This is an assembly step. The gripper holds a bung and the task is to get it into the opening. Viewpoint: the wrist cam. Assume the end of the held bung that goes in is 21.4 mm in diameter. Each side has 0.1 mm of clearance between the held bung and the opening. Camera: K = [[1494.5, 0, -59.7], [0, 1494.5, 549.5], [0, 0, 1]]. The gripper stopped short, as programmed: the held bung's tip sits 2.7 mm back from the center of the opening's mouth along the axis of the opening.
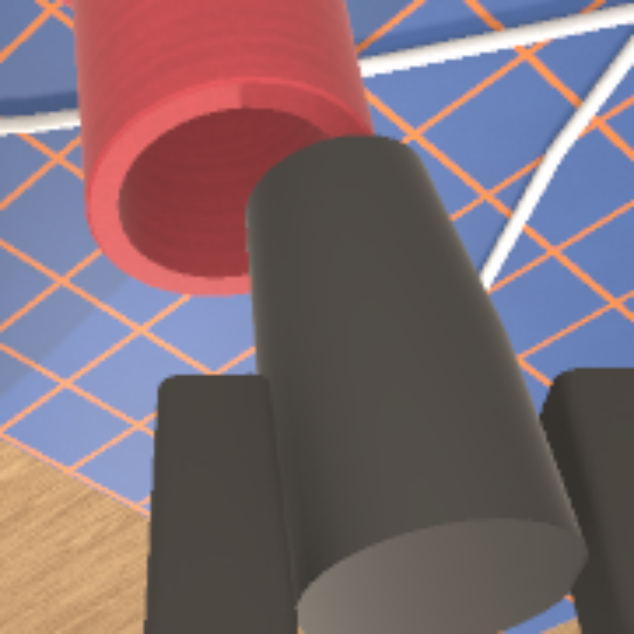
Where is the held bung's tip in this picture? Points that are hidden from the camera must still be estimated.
(335, 199)

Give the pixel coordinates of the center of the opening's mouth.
(231, 198)

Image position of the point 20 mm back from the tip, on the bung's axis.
(381, 373)

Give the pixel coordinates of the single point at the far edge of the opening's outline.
(247, 274)

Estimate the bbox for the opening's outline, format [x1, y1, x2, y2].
[118, 107, 347, 277]

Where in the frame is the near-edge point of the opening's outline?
(213, 111)

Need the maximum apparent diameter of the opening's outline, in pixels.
232

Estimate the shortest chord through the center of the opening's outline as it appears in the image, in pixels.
165

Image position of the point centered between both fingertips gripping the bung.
(403, 409)

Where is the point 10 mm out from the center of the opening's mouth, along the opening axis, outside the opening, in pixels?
(242, 274)

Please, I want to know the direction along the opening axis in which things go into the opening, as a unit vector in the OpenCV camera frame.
[0.01, -0.83, 0.55]

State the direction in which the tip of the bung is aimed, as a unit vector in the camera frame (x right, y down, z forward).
[-0.07, -0.87, 0.49]

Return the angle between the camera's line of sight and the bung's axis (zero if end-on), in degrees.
50

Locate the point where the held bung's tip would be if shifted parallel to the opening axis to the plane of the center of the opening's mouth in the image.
(331, 179)

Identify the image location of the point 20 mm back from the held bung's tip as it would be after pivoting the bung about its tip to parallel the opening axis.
(367, 363)

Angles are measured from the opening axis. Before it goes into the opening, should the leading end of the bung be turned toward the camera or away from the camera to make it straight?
away

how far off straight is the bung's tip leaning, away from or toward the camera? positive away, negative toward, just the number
-5°

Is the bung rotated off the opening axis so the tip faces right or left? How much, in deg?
3° left

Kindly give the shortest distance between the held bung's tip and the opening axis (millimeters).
9.3
